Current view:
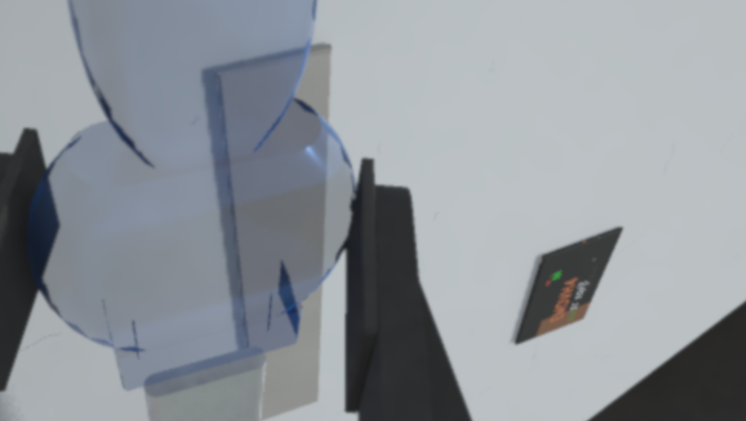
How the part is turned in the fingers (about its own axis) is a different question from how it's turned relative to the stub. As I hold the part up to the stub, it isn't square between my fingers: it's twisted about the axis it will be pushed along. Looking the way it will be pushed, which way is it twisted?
Counterclockwise
